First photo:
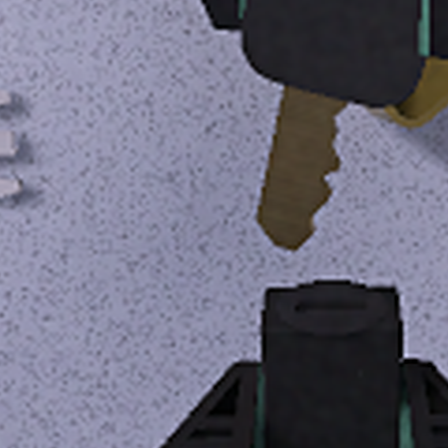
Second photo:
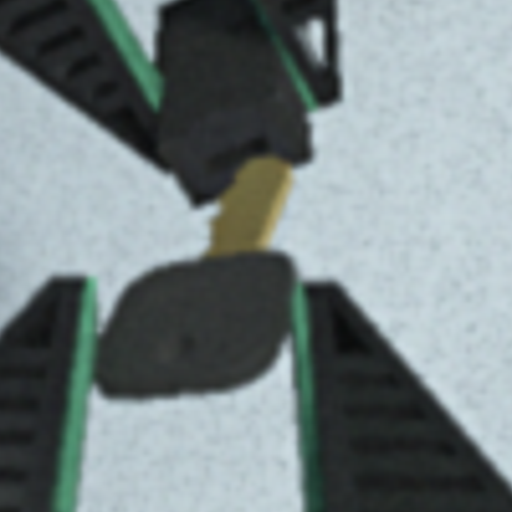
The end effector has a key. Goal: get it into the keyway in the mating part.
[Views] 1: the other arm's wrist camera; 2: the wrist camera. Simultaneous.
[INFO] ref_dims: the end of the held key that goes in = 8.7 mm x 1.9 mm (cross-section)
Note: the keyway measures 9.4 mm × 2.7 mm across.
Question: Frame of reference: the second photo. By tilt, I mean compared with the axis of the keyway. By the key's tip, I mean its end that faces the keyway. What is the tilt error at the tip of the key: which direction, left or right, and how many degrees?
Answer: Right, 15°
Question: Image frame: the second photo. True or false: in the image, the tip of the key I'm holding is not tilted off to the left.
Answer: True
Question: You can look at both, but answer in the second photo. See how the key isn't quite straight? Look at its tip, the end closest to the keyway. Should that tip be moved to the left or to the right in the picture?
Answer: Left
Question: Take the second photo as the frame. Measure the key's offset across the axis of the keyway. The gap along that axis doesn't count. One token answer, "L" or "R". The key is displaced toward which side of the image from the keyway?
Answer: R
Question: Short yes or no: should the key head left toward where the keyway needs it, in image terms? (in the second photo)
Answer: Yes
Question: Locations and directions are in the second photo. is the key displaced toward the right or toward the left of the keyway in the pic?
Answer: toward the right
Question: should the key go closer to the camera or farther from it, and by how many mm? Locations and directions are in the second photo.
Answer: farther from the camera, 5 mm
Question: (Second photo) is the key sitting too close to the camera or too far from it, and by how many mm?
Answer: too close to the camera, 5 mm
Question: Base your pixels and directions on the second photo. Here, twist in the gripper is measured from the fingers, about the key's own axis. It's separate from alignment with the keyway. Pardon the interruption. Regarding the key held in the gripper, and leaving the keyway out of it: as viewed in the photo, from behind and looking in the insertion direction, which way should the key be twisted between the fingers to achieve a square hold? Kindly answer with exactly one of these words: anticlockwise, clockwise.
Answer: clockwise
